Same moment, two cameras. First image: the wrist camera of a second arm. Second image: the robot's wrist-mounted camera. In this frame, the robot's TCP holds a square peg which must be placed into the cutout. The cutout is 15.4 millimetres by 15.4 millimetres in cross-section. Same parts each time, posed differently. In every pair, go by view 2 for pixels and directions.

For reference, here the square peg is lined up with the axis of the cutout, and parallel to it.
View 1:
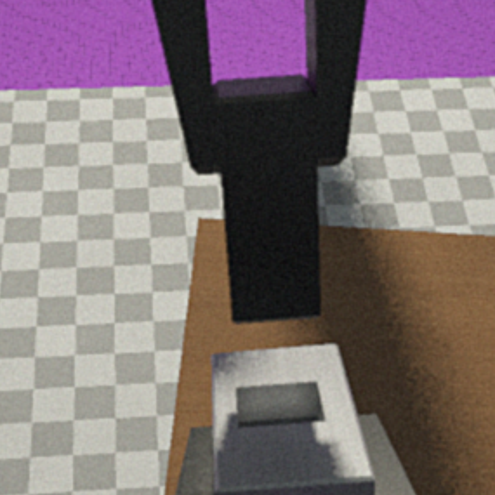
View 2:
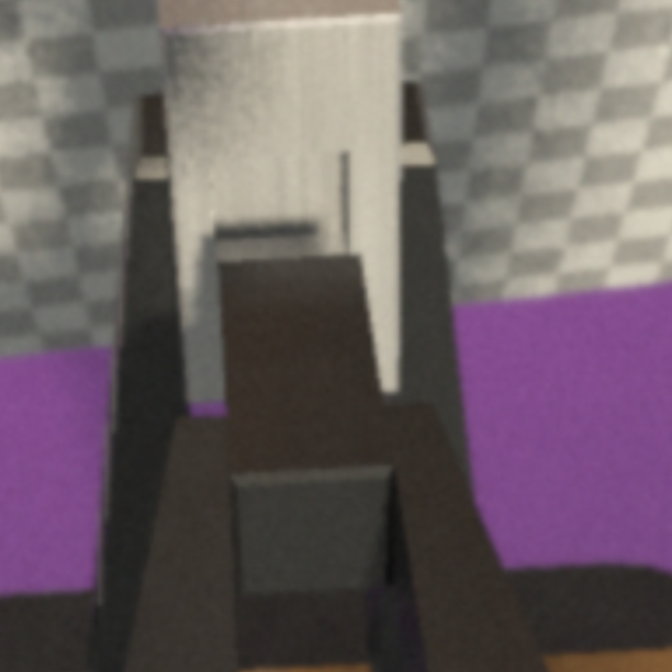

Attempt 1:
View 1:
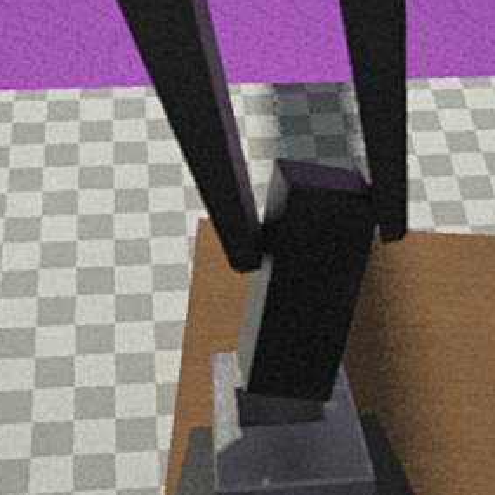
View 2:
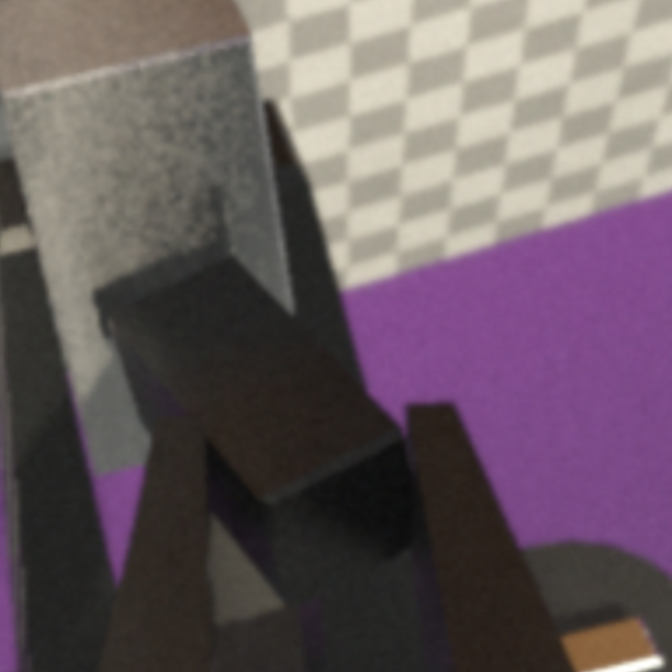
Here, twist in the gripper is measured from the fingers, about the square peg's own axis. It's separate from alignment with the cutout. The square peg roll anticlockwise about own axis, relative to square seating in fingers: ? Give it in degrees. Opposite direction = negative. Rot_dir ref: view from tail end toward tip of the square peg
+10
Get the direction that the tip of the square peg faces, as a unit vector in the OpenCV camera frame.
[-0.44, -0.53, 0.73]
